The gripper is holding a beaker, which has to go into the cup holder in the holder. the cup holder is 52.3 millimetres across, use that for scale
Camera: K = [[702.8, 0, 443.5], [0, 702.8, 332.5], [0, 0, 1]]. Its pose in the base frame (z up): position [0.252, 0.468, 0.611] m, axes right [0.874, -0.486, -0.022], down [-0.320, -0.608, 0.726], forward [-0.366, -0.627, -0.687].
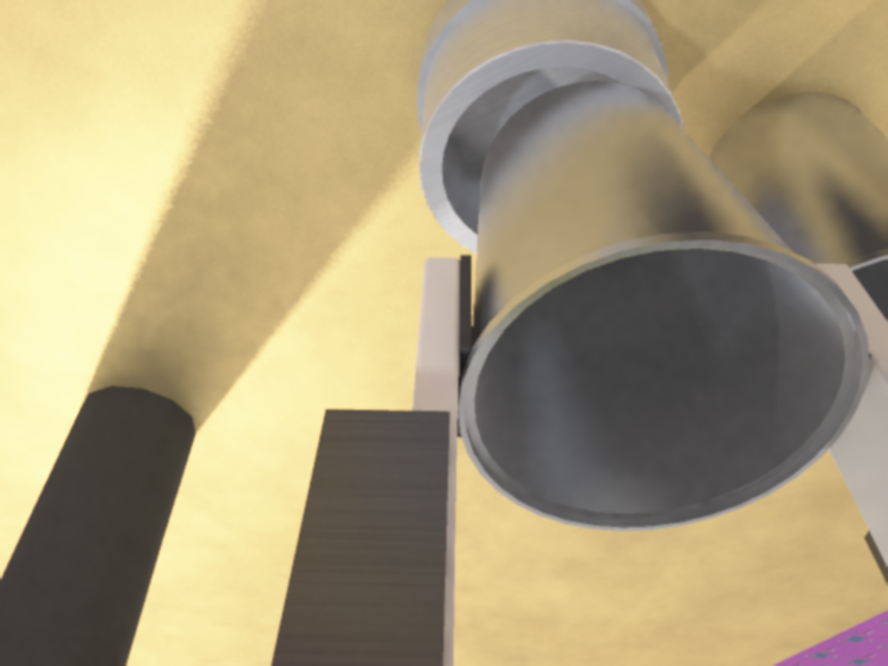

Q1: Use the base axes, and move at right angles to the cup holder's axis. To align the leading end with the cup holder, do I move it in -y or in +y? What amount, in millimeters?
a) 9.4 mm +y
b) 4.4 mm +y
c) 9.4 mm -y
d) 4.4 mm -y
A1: b
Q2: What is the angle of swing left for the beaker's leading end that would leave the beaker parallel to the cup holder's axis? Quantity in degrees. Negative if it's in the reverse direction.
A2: -3
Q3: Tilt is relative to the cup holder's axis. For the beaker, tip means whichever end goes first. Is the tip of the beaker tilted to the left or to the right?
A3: The tip is tilted to the left.
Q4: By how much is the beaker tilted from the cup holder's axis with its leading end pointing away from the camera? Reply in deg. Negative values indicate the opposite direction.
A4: 7
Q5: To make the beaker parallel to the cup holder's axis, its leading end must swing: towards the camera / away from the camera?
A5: towards
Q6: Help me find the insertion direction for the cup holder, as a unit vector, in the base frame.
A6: [0.00, 0.00, -1.00]
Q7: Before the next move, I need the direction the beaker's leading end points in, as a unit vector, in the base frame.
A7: [-0.08, -0.11, -0.99]
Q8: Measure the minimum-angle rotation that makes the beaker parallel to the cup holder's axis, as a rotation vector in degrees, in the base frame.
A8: [6, -5, 0]
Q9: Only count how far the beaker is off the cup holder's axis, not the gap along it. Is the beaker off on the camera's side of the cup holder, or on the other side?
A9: the other side
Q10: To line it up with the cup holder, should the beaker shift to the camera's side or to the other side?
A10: the camera's side
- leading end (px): (582, 182)
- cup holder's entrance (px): (549, 170)
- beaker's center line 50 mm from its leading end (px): (623, 307)
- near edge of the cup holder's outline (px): (531, 70)
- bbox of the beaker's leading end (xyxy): [481, 81, 685, 266]
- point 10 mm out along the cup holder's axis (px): (553, 195)
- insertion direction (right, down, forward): [0.02, -0.73, 0.69]
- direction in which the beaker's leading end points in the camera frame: [0.00, -0.63, 0.78]
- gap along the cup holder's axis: 3.5 mm
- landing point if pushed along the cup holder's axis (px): (580, 174)
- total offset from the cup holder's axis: 7.6 mm
